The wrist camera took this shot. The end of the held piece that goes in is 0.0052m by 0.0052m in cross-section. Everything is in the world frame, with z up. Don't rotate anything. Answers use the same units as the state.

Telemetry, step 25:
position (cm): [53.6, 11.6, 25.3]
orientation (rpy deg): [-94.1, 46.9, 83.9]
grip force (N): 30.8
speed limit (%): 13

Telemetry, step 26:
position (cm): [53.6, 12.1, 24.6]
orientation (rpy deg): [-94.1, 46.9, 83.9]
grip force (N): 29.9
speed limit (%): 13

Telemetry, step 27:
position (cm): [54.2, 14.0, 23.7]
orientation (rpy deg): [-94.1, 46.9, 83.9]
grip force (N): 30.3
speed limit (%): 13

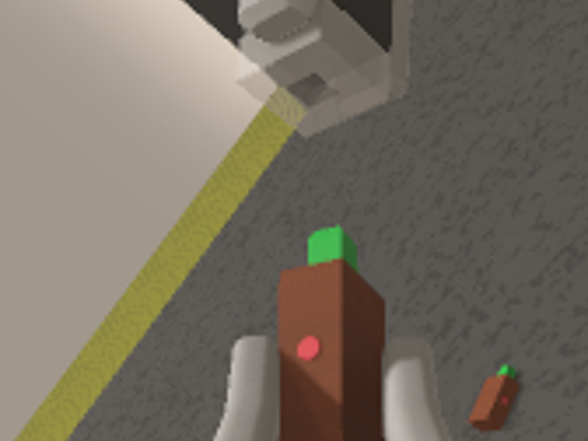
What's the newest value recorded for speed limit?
13%
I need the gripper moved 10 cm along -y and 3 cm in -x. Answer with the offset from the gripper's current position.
[-3.0, -10.0, 0.0]
